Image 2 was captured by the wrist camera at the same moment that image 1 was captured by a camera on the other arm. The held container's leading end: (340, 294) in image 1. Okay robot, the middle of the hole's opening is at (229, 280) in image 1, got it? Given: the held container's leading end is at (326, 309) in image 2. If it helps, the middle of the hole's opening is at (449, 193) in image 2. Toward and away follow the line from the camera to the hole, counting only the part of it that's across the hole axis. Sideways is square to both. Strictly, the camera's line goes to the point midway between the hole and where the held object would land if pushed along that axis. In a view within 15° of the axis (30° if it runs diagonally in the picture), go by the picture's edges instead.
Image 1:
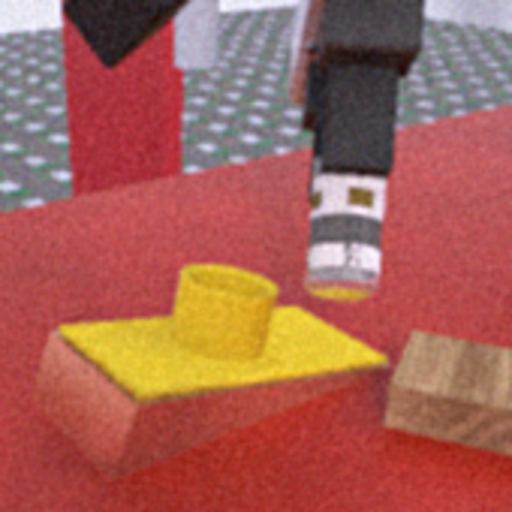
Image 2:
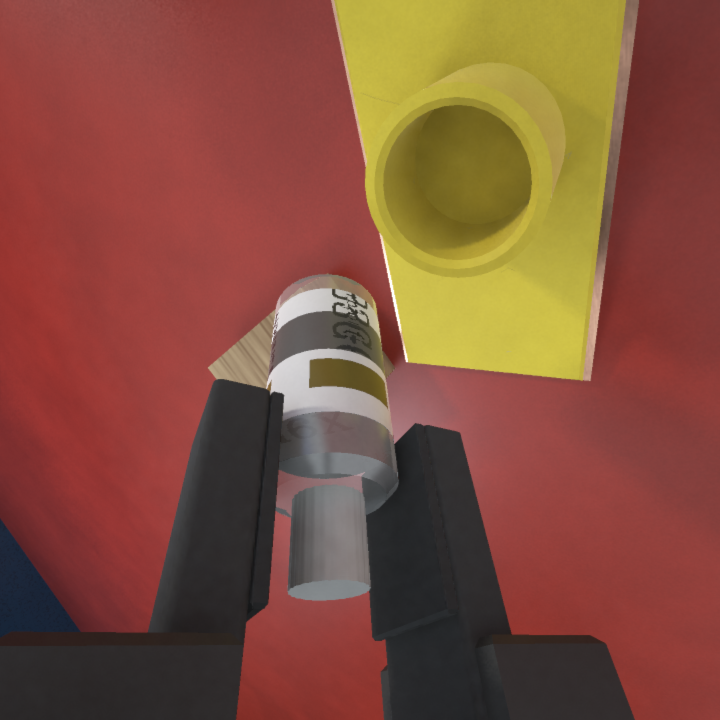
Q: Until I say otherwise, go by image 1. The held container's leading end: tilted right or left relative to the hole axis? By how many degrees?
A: Right, 9°
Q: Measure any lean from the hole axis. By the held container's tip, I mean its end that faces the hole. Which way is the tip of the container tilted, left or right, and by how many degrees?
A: Right, 9 degrees
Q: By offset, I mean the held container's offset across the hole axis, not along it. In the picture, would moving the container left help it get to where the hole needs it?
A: Yes
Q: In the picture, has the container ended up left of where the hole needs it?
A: No
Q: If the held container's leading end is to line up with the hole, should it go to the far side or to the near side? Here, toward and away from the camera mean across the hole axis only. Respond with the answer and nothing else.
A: Far side
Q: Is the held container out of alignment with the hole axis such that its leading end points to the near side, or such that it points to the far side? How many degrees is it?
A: Near side, 28°
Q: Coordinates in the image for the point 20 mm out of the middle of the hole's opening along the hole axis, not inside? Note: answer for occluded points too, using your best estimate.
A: (242, 218)
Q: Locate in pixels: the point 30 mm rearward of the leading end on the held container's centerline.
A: (347, 196)
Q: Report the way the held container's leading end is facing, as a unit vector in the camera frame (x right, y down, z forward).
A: [-0.08, 0.99, -0.06]
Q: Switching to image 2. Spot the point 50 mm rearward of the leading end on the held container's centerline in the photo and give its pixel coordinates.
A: (329, 553)
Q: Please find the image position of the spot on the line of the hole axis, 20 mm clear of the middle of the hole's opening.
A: (407, 245)
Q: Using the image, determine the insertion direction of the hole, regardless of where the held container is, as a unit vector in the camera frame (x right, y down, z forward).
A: [0.43, -0.61, 0.67]
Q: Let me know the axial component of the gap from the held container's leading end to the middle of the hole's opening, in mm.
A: 5.2 mm
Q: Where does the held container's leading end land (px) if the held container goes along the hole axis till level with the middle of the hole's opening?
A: (337, 296)
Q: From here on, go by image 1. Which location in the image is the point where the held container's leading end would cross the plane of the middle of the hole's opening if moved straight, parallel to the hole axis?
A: (336, 310)
